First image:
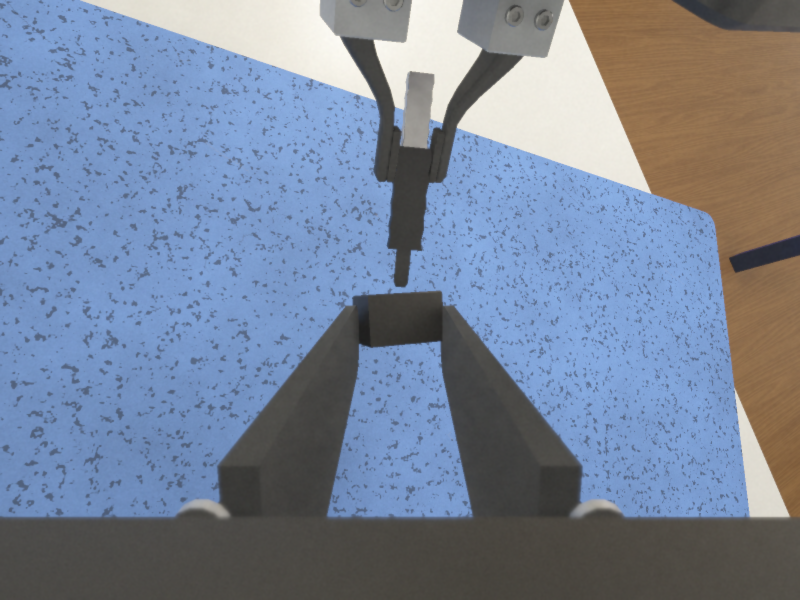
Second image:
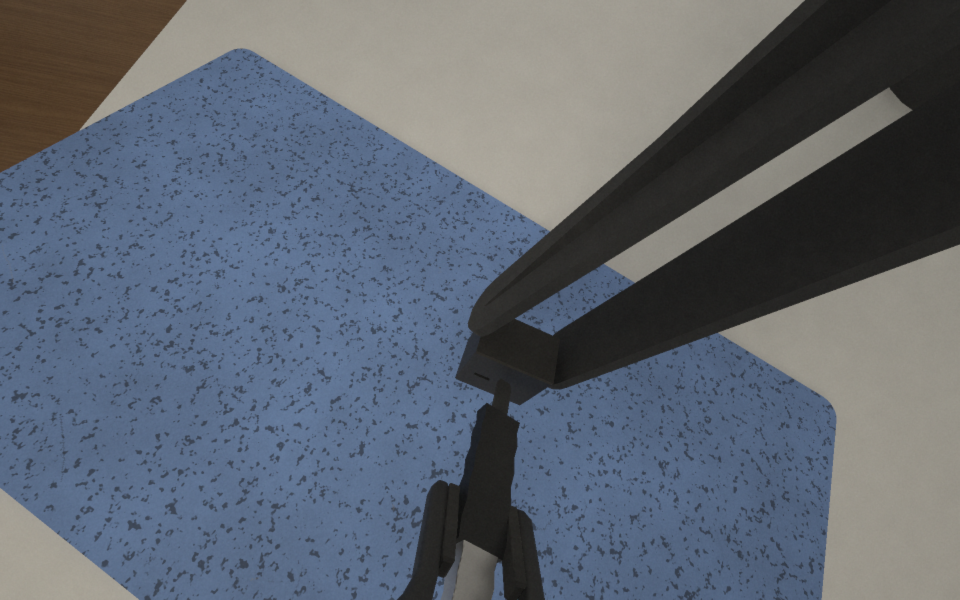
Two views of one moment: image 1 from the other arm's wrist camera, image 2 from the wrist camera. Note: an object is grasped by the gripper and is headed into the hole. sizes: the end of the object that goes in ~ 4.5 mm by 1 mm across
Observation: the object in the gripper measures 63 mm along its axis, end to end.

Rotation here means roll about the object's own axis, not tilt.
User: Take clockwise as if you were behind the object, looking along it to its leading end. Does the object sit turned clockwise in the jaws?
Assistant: yes
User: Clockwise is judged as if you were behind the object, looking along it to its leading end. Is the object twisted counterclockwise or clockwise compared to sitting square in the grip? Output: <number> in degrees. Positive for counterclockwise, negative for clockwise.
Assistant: -9.8
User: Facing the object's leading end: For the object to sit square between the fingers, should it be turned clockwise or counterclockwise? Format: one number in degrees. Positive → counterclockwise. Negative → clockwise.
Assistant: -9.8
